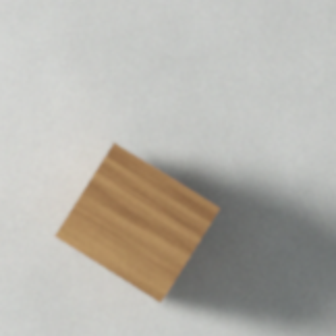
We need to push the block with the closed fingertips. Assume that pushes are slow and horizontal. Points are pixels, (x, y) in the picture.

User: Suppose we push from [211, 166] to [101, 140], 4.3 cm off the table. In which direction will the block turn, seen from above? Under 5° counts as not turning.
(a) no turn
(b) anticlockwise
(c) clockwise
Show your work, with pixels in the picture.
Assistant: In the picture, it goes mostly left.
The center of mass is at [138, 224].
The push's line passes above the center of mass.
Pushing left, above the center of mass, turns it counterclockwise.
Answer: b
